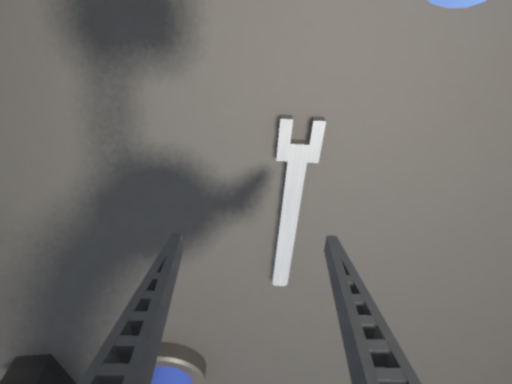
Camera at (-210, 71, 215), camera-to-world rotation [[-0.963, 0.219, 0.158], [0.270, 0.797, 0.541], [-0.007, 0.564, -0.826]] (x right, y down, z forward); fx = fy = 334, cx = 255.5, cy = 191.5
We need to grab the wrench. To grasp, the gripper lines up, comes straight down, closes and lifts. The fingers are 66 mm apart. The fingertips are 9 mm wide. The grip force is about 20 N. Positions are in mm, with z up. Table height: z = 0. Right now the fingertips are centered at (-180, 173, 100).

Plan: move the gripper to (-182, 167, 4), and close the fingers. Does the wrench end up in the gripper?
No.

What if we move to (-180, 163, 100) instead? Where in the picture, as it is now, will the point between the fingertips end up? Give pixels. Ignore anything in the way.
(248, 227)

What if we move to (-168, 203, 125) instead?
(247, 333)

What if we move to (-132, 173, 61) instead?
(175, 212)

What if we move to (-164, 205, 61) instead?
(244, 241)
